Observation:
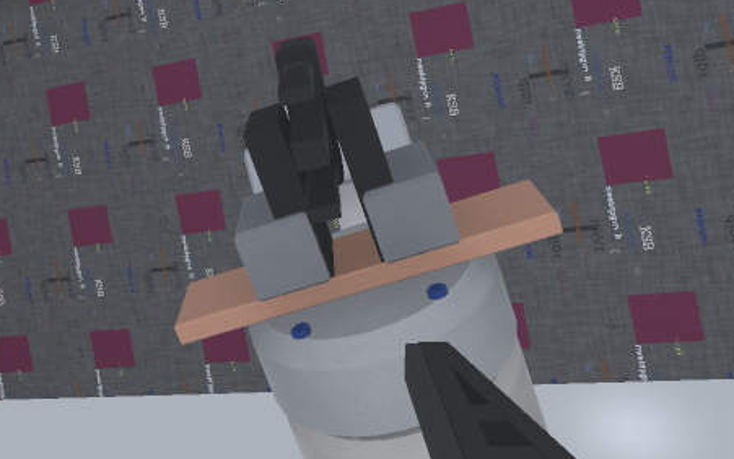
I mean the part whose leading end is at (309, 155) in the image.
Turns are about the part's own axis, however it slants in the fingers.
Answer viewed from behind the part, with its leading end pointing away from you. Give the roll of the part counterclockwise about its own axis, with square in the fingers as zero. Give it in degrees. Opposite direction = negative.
6
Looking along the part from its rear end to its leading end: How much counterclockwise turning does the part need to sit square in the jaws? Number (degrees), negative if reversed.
-6
